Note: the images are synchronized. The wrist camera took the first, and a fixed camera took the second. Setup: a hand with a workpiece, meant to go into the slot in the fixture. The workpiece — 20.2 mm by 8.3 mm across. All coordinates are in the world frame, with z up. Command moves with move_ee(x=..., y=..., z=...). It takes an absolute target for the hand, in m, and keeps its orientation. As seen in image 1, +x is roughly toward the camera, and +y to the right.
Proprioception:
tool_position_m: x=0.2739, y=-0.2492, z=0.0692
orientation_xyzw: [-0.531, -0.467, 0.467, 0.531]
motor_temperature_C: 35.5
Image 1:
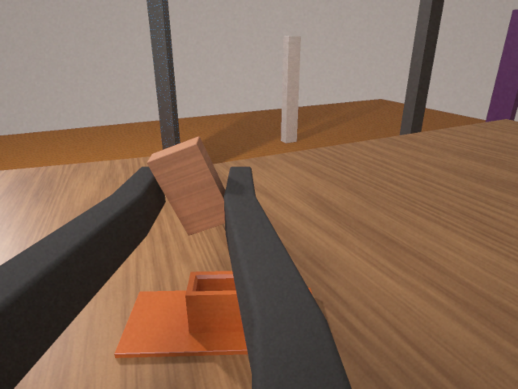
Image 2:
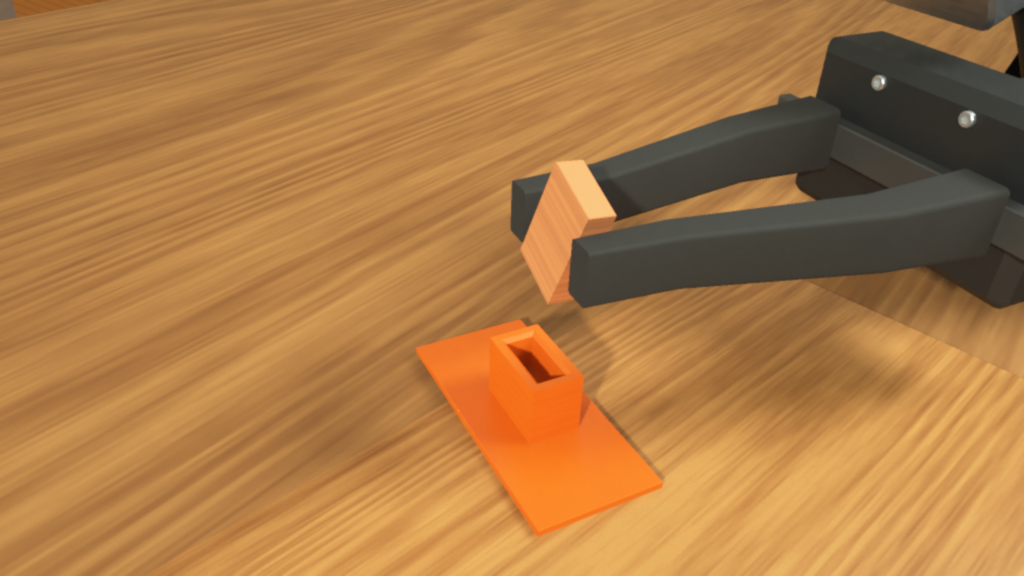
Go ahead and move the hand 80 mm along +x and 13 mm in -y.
move_ee(x=0.3539, y=-0.2622, z=0.0692)

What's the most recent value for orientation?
[-0.531, -0.467, 0.467, 0.531]

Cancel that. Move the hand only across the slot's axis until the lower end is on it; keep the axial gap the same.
move_ee(x=0.2733, y=-0.2470, z=0.0692)
